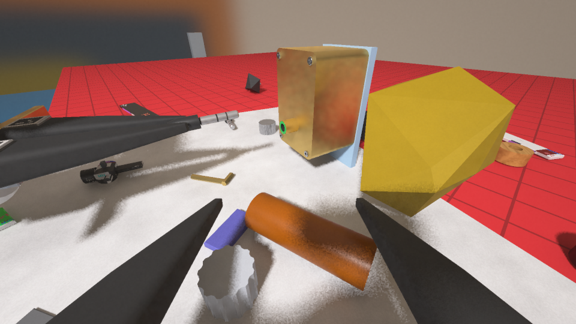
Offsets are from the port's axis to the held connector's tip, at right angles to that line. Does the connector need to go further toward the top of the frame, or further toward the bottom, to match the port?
Further toward the bottom
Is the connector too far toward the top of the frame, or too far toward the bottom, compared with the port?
Too far toward the top
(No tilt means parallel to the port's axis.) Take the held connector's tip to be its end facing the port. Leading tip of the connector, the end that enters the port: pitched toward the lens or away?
Toward the lens
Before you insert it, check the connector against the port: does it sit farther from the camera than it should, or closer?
Farther
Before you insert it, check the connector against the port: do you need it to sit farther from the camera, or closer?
Closer
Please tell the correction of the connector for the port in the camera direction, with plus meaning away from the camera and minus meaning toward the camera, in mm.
-15.3 mm
